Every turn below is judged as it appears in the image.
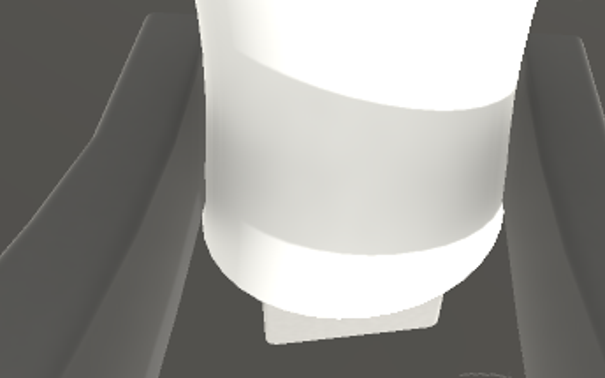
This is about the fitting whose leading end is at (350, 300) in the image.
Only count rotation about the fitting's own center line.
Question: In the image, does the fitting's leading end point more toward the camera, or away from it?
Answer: Away
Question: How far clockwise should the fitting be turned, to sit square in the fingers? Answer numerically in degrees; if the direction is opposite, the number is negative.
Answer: 8
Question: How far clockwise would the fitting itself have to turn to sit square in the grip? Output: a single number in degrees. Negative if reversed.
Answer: 8
